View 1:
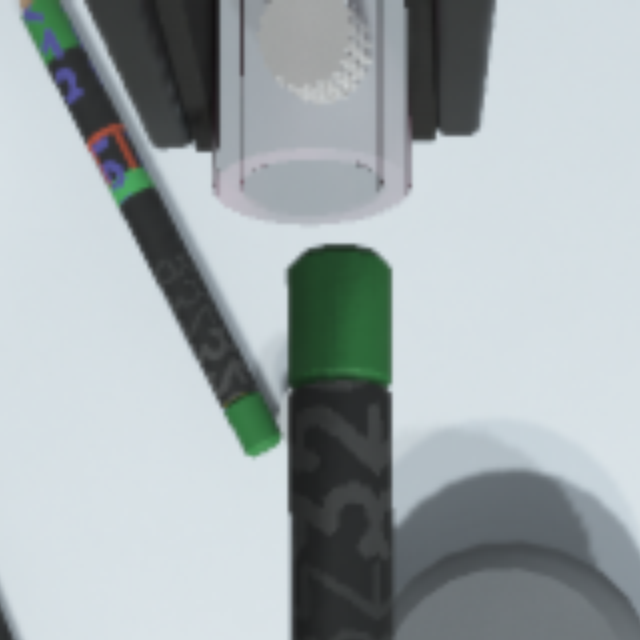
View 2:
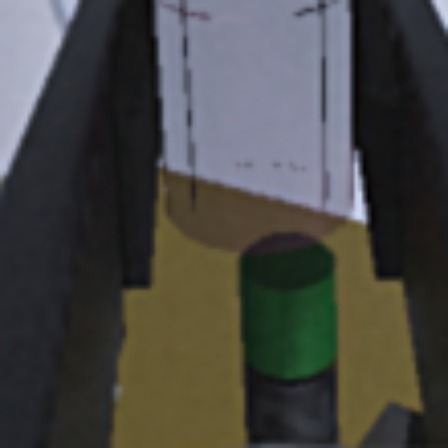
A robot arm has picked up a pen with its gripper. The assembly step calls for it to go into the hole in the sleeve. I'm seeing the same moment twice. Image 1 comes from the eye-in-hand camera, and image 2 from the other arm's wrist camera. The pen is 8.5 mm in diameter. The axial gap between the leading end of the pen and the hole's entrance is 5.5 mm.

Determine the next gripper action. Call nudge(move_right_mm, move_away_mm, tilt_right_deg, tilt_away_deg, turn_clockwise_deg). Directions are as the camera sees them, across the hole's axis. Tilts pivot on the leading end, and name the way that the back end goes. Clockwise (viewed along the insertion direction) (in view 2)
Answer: nudge(-2.1, -0.2, 0, 0, 0)
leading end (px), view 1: (338, 257)
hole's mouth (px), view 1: (312, 188)
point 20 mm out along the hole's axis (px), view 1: (313, 437)
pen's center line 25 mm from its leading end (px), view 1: (341, 567)
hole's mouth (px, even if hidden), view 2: (259, 200)
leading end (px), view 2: (286, 252)
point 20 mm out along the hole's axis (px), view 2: (266, 389)
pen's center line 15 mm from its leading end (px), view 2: (291, 391)
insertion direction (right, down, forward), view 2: [-0.03, -0.88, -0.47]
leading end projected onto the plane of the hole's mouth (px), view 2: (285, 197)
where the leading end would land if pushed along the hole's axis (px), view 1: (338, 188)
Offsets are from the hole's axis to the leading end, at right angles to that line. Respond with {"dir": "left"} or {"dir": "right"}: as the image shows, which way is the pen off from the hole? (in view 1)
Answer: {"dir": "right"}
